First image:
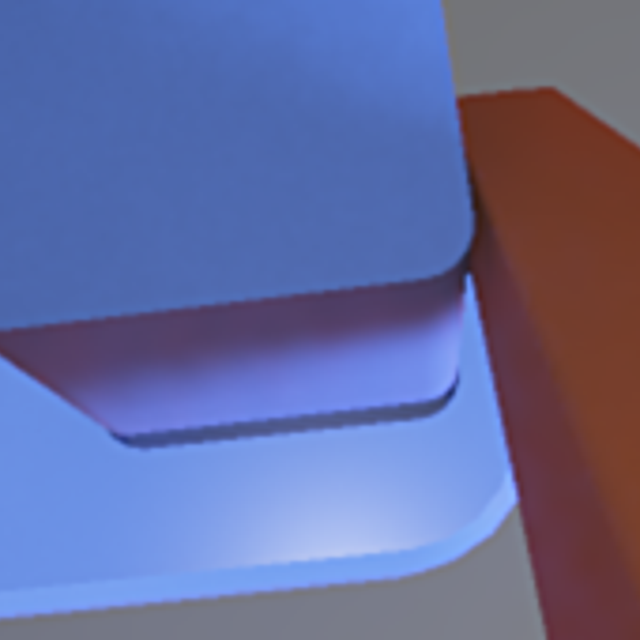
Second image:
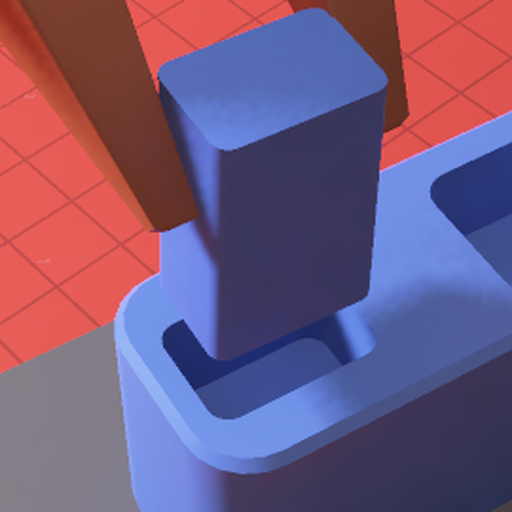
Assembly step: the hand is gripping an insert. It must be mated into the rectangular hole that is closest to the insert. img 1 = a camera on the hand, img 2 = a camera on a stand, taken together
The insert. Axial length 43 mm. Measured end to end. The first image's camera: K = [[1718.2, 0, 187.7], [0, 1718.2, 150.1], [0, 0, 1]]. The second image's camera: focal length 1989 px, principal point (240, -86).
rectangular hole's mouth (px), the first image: (268, 307)
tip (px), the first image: (261, 290)
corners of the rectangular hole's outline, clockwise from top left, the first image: (81, 204), (429, 163), (464, 414), (102, 454)
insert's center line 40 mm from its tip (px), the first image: (191, 139)
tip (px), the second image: (264, 285)
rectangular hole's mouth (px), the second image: (268, 338)
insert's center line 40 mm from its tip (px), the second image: (271, 92)
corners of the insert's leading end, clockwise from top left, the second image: (153, 277), (309, 211), (376, 293), (216, 366)
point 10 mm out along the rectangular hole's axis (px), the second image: (267, 295)
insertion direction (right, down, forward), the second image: [0.04, 0.78, 0.62]
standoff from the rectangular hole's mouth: 11.5 mm
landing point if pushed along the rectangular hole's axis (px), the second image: (266, 335)
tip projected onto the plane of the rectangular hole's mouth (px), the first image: (268, 315)
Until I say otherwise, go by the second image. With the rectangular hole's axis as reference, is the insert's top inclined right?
yes
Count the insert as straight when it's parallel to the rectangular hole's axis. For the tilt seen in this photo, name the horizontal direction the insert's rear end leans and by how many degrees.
Right, 3°
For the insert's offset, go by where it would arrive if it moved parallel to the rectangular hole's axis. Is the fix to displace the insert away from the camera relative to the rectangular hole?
No
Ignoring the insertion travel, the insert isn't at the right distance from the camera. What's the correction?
Bring it closer to the camera.
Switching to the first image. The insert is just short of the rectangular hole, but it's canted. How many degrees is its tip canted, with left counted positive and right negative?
-3°
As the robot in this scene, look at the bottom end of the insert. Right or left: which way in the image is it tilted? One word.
right
